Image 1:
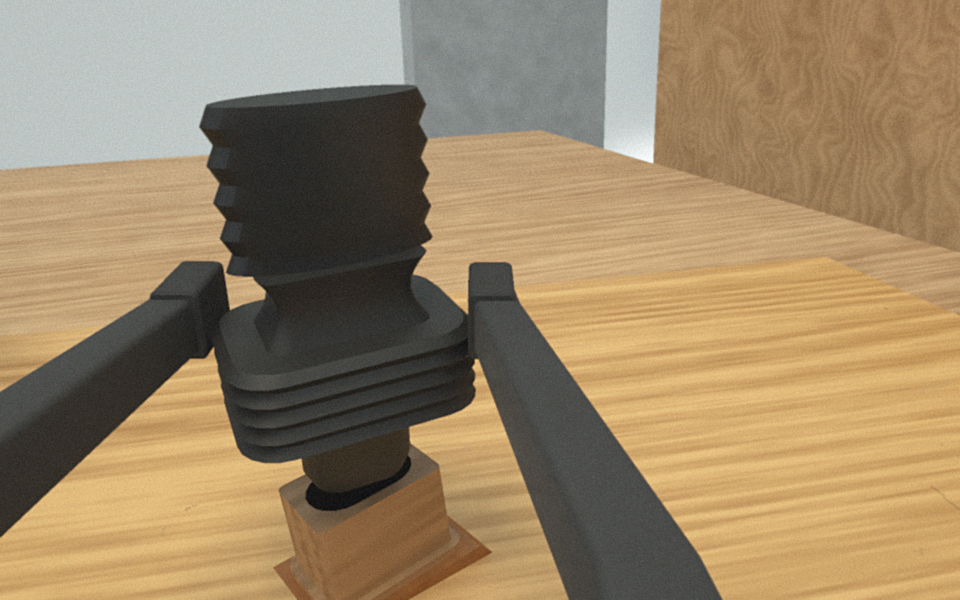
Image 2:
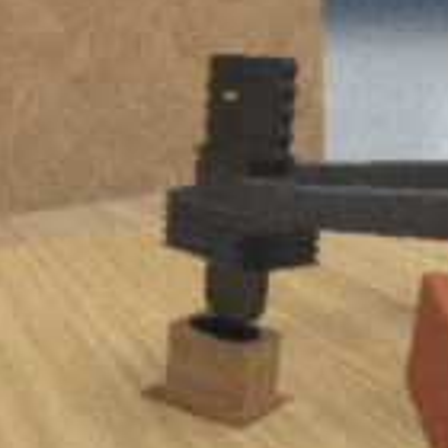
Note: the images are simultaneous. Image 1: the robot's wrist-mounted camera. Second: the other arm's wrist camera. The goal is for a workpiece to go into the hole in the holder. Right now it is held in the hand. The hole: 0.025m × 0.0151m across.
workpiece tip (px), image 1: [359, 469]
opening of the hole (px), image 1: [359, 477]
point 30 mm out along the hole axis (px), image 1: [334, 359]
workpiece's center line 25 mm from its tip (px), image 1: [347, 370]
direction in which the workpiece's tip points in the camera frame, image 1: [0.01, 0.90, 0.43]
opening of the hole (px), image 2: [224, 328]
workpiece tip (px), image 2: [234, 313]
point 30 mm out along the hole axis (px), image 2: [229, 236]
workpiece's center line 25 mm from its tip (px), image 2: [239, 235]
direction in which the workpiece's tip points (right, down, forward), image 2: [-0.06, 0.96, 0.26]
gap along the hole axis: 4 mm
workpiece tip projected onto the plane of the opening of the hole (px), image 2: [233, 326]
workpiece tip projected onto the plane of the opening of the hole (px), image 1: [362, 485]
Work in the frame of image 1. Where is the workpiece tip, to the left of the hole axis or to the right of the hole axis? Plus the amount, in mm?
0 mm
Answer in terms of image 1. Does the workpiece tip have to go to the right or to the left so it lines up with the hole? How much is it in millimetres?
0 mm
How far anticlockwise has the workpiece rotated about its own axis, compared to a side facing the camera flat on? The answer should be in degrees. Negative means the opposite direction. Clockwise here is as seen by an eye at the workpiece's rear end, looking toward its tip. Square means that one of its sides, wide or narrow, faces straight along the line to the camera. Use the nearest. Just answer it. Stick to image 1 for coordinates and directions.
+13
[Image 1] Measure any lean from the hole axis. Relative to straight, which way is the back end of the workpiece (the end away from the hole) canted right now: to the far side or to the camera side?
Camera side
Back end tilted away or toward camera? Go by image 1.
toward
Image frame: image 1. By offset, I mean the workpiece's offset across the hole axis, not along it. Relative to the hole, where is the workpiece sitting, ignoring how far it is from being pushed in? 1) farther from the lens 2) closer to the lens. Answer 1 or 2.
2
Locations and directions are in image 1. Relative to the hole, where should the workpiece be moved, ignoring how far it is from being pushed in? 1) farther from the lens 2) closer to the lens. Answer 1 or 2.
1
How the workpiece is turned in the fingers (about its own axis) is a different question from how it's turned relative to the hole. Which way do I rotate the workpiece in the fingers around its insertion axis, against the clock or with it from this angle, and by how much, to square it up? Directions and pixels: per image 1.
With the clock, 26°
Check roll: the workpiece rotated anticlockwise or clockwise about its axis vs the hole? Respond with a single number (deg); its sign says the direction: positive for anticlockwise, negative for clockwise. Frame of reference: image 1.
-13
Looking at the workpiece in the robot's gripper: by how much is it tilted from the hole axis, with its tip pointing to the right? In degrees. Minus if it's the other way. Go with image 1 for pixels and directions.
-4
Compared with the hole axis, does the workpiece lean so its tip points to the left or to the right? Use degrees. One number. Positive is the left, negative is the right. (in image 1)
+4
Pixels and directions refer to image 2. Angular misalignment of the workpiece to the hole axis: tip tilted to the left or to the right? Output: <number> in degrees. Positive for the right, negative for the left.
-1
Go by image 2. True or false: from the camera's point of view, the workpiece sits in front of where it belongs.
False
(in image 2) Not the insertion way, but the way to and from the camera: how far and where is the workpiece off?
2 mm too far from the camera
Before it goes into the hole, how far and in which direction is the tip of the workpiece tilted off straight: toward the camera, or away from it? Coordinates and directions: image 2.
6° toward the camera
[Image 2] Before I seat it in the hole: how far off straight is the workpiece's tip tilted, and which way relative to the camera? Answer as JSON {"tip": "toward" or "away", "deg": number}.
{"tip": "toward", "deg": 6}
